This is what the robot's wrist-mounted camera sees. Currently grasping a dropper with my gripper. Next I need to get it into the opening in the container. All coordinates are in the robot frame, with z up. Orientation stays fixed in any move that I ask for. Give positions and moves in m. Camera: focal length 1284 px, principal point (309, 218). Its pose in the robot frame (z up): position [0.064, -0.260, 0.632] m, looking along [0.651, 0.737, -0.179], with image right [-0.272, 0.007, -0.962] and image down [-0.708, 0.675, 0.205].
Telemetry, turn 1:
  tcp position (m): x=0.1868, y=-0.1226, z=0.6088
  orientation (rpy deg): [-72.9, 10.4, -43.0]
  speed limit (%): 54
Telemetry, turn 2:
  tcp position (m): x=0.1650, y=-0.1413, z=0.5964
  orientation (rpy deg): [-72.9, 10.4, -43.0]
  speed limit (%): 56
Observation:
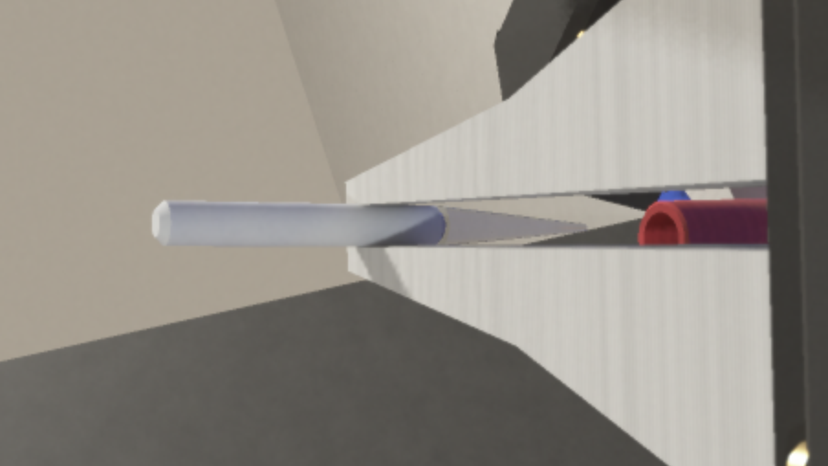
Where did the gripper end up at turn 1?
x=0.1868, y=-0.1226, z=0.6088
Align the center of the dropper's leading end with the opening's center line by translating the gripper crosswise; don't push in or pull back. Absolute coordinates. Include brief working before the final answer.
Now at x=0.1650, y=-0.1413, z=0.5964
Move by x=-0.0064, y=-0.0040, z=-0.0014
x: 0.1650 - 0.0064 = 0.1586
y: -0.1413 - 0.0040 = -0.1453
z: 0.5964 - 0.0014 = 0.5950
Answer: x=0.1586, y=-0.1453, z=0.5950
